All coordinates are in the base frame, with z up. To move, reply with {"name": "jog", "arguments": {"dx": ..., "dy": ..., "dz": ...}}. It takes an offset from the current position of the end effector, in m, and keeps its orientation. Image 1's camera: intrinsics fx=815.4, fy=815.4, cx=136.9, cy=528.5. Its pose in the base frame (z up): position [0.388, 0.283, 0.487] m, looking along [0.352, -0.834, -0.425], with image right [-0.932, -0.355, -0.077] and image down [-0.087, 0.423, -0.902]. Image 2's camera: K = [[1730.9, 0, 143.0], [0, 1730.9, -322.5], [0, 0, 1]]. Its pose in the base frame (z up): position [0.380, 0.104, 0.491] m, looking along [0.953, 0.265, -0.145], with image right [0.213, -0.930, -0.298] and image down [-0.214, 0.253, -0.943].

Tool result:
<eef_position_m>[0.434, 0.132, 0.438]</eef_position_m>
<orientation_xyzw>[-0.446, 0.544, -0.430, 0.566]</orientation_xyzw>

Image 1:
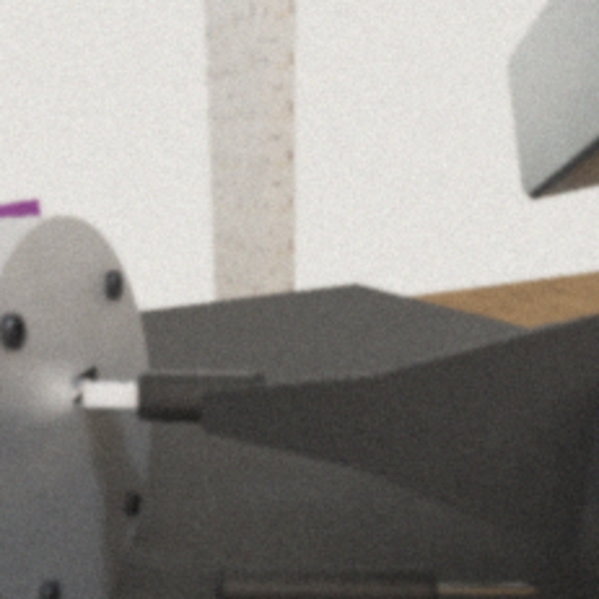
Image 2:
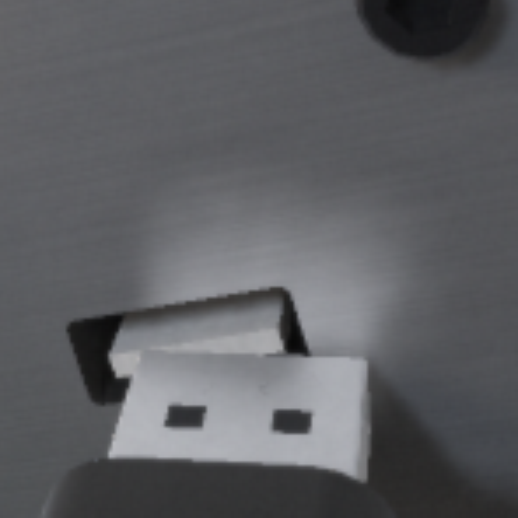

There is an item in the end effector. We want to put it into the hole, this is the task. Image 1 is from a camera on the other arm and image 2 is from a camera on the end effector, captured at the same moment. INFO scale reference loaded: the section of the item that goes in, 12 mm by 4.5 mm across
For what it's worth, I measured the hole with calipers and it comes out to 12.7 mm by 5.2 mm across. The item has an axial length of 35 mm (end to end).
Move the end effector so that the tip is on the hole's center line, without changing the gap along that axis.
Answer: {"name": "jog", "arguments": {"dx": 0.000, "dy": 0.003, "dz": 0.003}}
